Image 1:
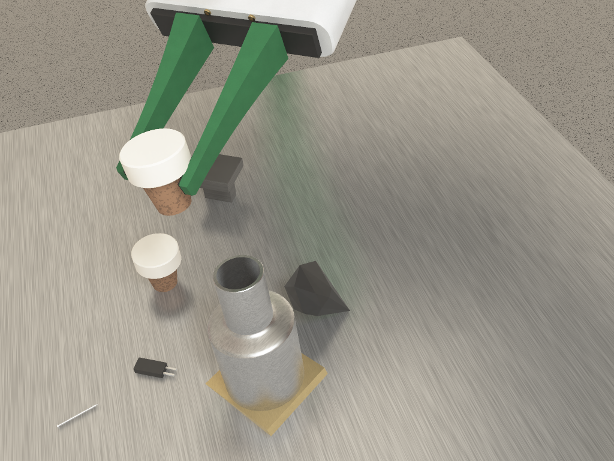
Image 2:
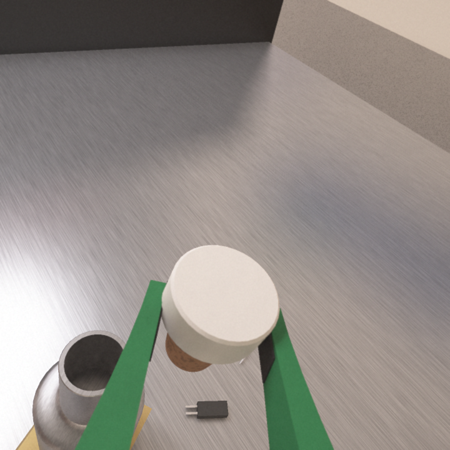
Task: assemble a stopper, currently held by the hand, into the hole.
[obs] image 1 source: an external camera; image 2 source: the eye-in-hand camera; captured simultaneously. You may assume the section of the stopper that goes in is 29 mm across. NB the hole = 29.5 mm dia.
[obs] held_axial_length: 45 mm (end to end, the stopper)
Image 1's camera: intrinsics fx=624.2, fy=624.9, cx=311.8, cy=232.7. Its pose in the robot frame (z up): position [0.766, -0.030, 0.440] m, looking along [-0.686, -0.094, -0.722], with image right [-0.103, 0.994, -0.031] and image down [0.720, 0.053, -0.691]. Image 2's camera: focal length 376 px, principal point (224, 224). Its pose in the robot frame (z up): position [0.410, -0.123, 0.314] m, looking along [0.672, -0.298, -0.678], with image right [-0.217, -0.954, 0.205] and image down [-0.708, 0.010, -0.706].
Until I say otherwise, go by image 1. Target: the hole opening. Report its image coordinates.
(238, 272)

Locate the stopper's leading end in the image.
(174, 204)

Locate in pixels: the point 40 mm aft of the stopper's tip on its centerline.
(154, 153)

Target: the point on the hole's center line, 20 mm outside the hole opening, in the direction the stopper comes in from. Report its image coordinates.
(232, 251)

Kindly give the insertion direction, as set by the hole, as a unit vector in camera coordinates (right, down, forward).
[0.10, 0.73, 0.68]

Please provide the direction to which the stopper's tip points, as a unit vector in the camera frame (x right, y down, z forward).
[0.16, 0.74, 0.66]

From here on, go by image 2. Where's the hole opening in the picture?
(95, 361)

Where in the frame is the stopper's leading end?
(191, 345)

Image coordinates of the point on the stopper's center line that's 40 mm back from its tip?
(223, 296)

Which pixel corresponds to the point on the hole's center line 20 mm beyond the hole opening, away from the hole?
(97, 343)

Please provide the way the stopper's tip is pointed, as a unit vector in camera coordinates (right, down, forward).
[-0.35, 0.65, 0.67]

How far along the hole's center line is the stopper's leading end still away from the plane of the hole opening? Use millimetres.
46.3 mm

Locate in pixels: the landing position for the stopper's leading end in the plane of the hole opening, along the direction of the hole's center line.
(171, 386)

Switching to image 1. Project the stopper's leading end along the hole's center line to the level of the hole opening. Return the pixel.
(190, 254)

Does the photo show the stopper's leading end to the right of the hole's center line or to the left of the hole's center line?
Left

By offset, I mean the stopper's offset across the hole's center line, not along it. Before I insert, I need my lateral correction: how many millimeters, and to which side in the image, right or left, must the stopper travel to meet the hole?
27.0 mm, right

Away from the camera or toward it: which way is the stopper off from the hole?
away

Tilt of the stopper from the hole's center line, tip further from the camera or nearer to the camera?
Nearer

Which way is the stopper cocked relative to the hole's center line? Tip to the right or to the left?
Right
